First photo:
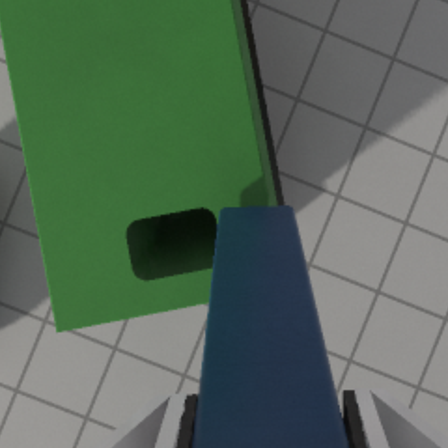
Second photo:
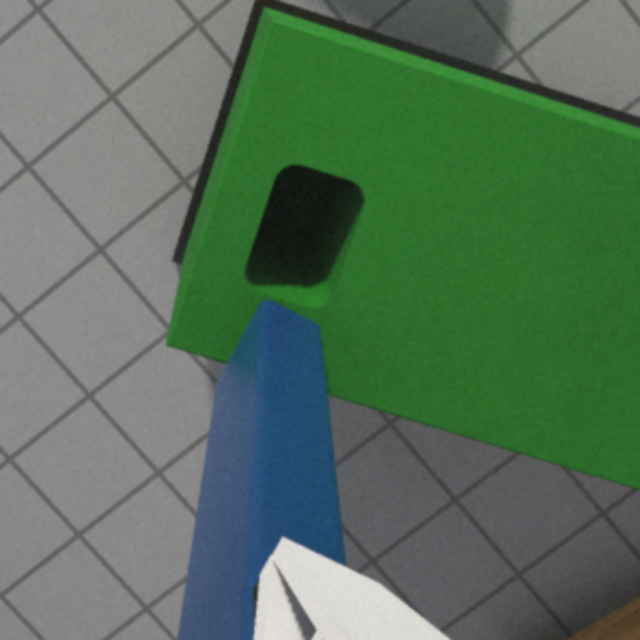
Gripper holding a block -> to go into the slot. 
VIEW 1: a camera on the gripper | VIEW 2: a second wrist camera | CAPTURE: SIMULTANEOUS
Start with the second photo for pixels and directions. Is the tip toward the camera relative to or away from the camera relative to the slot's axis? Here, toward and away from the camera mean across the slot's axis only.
away
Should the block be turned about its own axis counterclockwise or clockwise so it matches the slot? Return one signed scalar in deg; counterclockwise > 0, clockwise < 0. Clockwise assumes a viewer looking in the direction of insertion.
10
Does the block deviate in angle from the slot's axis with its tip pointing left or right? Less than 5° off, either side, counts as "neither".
neither
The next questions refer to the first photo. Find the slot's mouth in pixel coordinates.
(174, 244)
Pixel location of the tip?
(257, 229)
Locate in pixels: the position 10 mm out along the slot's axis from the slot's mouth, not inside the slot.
(167, 261)
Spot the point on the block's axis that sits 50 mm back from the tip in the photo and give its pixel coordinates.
(264, 357)
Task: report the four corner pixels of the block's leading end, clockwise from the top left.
(218, 207), (294, 205), (294, 250), (219, 252)
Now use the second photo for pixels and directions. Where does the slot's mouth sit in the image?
(304, 236)
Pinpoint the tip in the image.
(268, 358)
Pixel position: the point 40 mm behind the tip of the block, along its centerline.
(263, 518)
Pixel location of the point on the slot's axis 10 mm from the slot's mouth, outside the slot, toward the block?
(309, 257)
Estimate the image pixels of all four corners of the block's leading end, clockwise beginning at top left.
(264, 296), (324, 327), (272, 420), (212, 389)
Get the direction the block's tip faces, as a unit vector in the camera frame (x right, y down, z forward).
[0.04, -0.17, 0.98]
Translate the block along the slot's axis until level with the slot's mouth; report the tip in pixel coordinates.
(267, 353)
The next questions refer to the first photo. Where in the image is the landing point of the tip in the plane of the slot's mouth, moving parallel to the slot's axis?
(257, 226)
